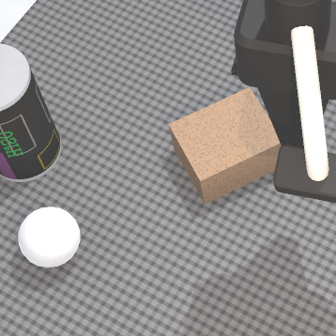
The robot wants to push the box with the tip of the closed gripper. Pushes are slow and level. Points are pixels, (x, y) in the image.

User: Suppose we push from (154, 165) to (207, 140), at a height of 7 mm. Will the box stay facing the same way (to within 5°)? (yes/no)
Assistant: no
